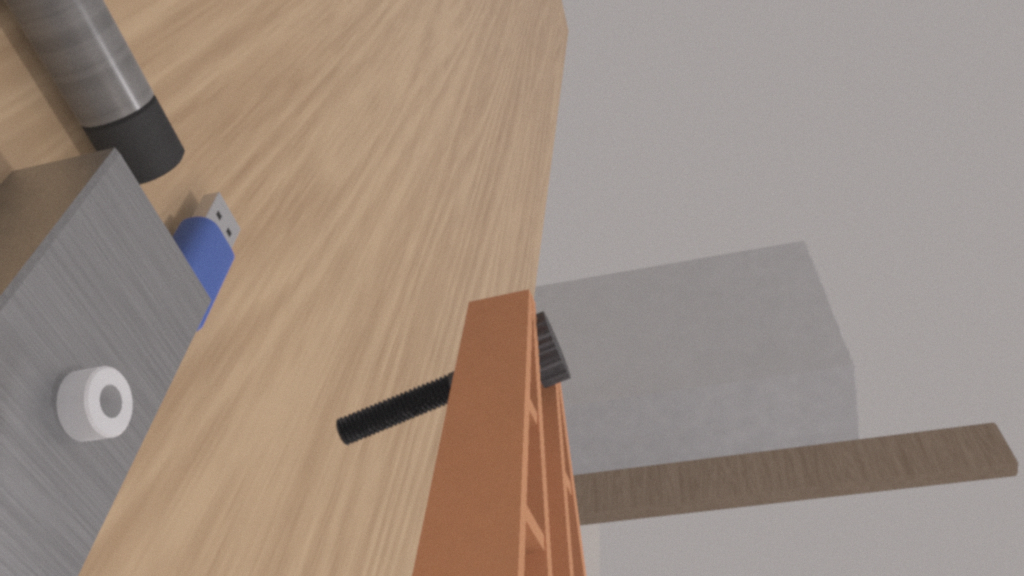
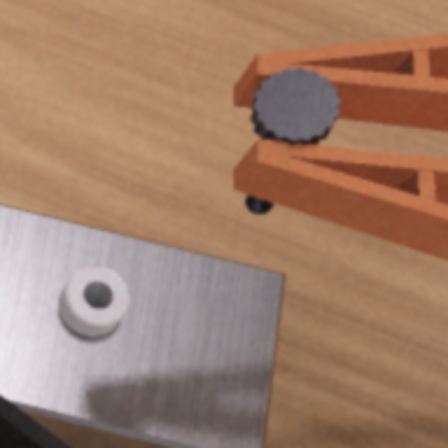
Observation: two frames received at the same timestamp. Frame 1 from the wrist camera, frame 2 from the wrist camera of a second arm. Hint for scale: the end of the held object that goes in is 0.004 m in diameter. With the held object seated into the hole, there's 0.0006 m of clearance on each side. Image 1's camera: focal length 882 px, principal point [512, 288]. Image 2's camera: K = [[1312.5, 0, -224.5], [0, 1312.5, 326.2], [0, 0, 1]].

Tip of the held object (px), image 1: [342, 432]
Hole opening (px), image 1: [111, 401]
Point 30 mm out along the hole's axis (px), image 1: [289, 372]
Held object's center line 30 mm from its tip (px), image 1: [547, 348]
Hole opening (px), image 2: [98, 295]
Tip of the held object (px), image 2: [259, 202]
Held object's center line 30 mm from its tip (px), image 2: [294, 108]
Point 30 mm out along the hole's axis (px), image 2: [154, 223]
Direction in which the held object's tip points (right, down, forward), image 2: [0.20, 0.29, 0.94]
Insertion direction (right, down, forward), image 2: [-0.05, 0.33, 0.94]
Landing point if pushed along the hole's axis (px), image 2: [166, 301]
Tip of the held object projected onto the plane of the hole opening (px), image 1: [85, 469]
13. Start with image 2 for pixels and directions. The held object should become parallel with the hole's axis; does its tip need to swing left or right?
Left
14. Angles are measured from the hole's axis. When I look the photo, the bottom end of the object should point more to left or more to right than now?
left
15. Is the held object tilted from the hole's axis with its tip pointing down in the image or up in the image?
Up
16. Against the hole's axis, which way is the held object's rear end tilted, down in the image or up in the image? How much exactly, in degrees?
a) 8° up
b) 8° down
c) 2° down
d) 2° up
c
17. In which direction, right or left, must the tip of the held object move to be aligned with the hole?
Left
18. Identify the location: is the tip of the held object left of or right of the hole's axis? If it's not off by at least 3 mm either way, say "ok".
Right
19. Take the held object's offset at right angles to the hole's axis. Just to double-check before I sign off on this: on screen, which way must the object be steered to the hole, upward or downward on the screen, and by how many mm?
Upward, 1 mm
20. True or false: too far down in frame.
True
